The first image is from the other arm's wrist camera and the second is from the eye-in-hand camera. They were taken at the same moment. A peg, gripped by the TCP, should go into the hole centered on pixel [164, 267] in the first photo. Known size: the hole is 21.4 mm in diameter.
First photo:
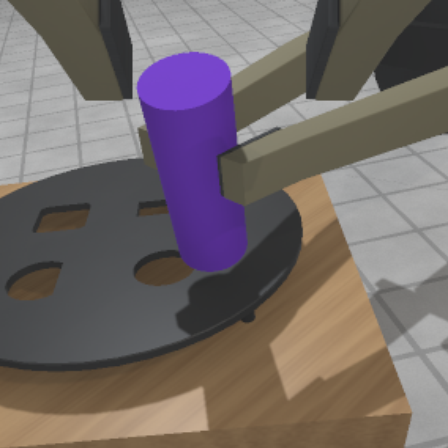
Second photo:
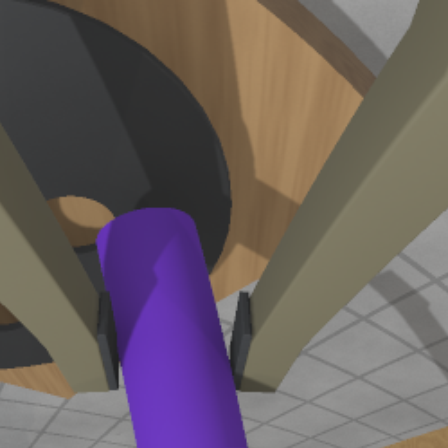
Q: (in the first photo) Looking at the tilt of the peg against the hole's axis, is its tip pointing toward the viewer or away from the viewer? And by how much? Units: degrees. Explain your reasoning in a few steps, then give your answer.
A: If it were straight, the peg would be seen about 59° from end-on
It's seen about 44° from end-on
Its tail end leans 59 - 44 = 15° toward the viewer, so its tip points away from the viewer
=> 15° away
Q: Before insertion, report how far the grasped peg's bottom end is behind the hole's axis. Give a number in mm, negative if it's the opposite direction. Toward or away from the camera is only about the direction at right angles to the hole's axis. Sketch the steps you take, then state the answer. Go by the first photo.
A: The first photo: tip at (213,245), hole at (164,267)
The second photo: tip at (145,234), hole at (71,226)
Let g be the gap along the axis, d the offset away from the first photo's camera, and s the offset to the right in the first photo
s ≈ 16.6 mm
In the first photo it looks 3.9 mm out along the axis: 0.85 g + 0.53 d - 0.03 s = 3.9
In the second photo it looks 15.8 mm across the axis (right is positive): -0.93 d + 0.36 s = 15.8
Solving: g = 11.8 mm, d = -10.6 mm
=> -10.6
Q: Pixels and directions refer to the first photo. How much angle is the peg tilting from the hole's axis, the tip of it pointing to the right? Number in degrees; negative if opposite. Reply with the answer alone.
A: 3
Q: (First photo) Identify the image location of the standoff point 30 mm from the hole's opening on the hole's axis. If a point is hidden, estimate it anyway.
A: (146,181)
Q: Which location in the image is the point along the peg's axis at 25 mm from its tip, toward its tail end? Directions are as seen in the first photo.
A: (201,179)
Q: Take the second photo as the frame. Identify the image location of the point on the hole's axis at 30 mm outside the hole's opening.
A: (59,322)
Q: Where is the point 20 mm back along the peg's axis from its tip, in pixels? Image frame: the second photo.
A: (163,312)
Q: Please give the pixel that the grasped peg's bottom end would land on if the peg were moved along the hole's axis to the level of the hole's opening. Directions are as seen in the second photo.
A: (147,200)
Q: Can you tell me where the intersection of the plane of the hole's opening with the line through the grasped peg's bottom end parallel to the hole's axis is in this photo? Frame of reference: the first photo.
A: (217,276)
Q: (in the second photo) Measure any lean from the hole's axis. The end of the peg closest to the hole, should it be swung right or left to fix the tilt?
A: It should be swung right.
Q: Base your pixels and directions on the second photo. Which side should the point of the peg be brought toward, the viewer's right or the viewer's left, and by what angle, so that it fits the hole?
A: The viewer's right, 13°
